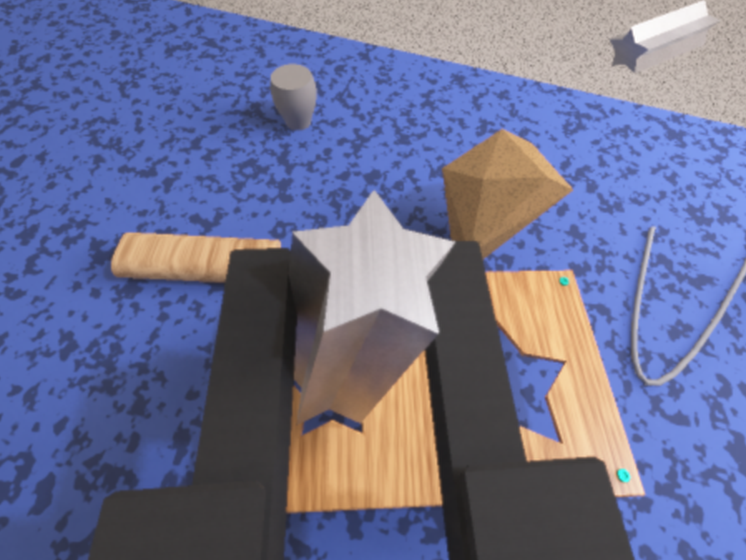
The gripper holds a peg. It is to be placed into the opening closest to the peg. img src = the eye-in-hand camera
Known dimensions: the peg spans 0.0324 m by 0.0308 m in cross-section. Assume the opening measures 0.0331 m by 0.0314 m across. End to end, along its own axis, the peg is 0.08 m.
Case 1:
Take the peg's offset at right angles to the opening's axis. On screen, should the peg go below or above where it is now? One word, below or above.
below
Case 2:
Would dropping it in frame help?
Yes
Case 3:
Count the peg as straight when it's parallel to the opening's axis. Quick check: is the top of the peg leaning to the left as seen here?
No.
